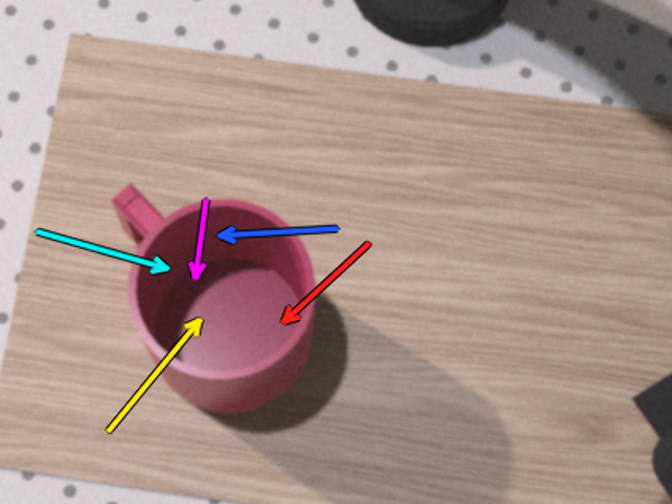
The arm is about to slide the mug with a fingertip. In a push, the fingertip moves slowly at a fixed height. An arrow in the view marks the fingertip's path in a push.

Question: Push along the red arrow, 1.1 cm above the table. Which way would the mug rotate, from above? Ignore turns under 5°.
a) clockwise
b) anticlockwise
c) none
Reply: a
